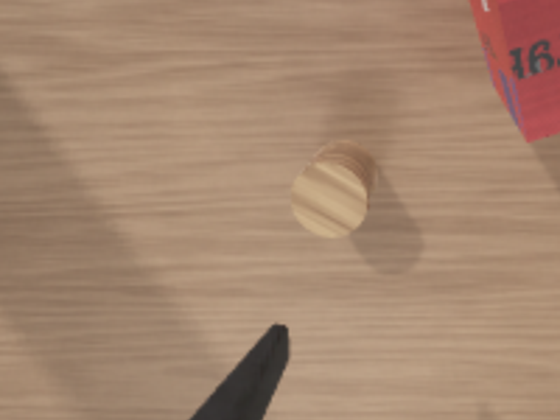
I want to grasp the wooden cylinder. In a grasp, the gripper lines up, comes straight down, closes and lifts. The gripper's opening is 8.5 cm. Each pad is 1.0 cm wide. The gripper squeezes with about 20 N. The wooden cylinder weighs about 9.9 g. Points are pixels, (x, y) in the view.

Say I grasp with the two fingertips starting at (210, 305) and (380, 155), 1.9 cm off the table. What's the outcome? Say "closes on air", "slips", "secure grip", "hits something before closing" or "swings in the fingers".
secure grip
